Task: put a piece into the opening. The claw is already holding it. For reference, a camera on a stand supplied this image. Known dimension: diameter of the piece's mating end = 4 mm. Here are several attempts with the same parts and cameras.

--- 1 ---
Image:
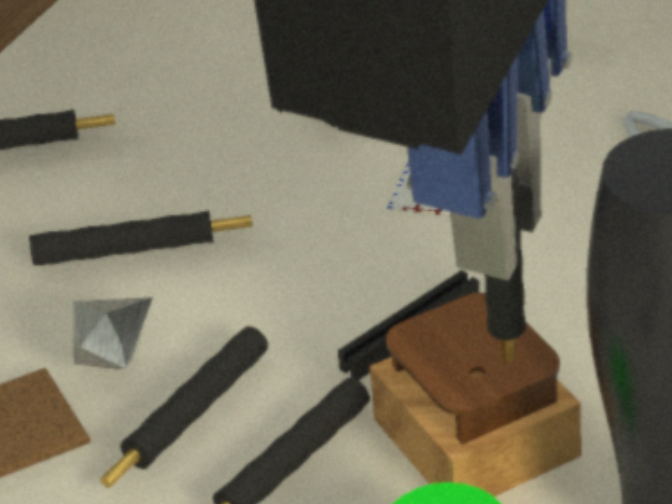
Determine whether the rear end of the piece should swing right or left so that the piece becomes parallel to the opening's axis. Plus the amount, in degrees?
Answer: right, 1°
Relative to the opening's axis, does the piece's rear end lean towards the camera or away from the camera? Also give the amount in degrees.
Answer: towards, 9°
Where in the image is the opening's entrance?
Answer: (477, 371)

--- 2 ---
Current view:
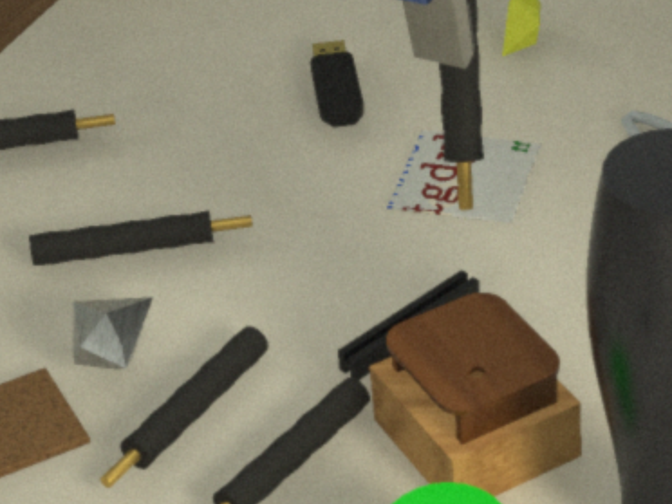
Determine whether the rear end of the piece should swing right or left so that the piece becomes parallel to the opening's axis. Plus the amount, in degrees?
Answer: 0°
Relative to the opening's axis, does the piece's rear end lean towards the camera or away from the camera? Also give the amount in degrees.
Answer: away, 28°
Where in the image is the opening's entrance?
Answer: (477, 371)

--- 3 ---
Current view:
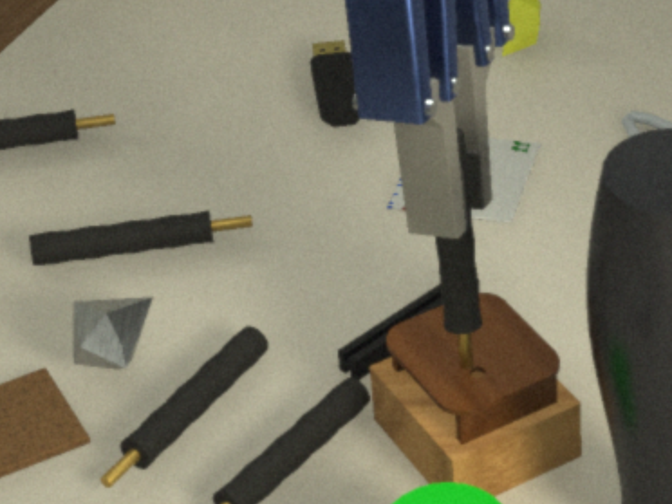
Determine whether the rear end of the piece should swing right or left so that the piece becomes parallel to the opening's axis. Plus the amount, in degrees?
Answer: right, 2°
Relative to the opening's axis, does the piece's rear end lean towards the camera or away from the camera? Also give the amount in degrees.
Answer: away, 12°
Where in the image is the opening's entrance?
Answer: (477, 371)

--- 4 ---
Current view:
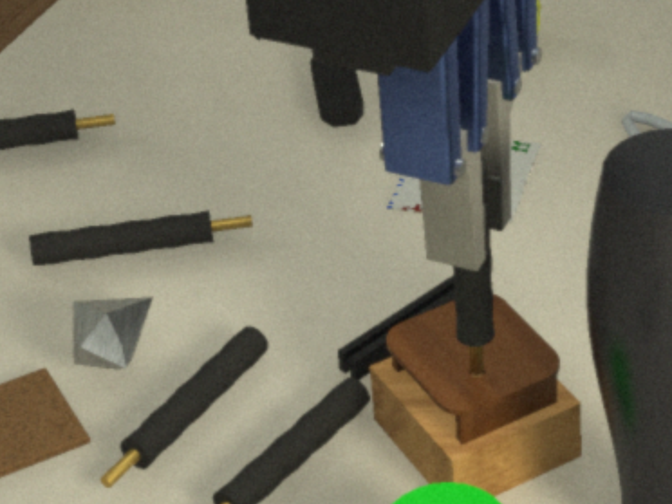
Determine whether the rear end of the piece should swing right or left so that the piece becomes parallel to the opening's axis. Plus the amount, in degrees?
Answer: 0°
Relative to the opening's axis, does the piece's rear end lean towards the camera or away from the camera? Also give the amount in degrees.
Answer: 0°
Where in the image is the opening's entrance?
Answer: (477, 371)

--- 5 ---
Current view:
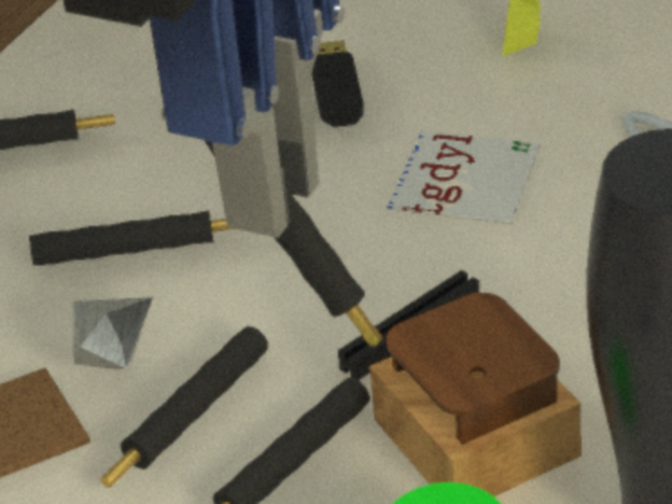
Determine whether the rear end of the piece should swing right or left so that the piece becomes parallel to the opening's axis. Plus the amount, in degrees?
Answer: right, 30°
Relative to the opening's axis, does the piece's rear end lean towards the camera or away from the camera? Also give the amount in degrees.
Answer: away, 16°
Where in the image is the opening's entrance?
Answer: (477, 371)

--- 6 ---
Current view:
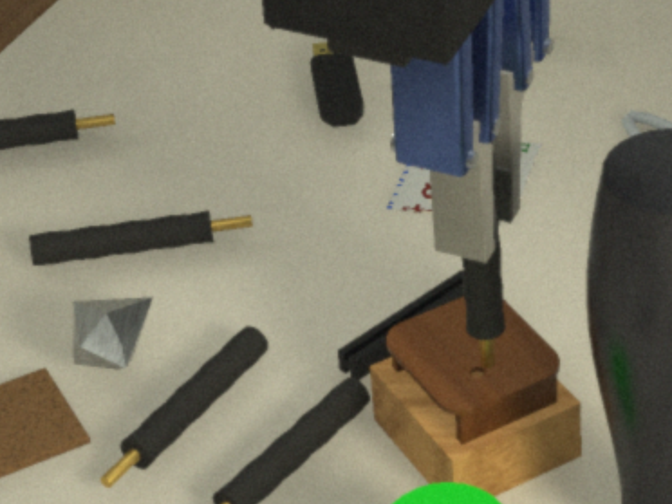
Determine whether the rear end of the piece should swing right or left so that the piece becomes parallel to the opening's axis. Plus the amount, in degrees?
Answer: right, 1°
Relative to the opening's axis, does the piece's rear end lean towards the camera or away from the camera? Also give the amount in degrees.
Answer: away, 1°
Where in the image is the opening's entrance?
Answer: (477, 371)

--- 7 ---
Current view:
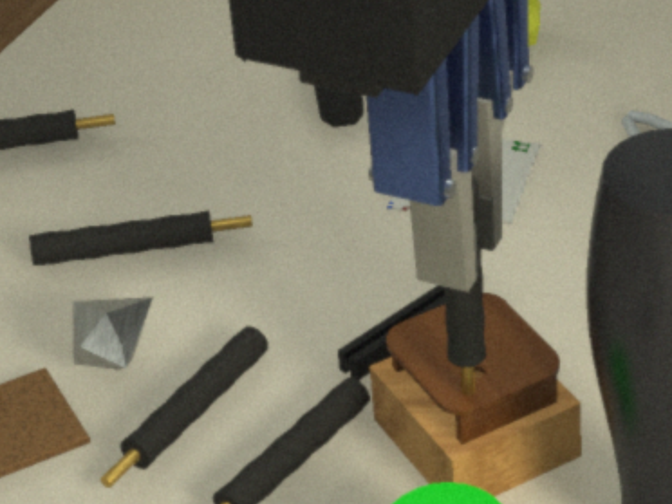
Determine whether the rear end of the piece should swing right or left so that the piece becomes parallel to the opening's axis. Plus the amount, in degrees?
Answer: 0°
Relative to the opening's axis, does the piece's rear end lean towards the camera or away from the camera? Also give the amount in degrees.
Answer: 0°
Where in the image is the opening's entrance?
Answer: (477, 371)
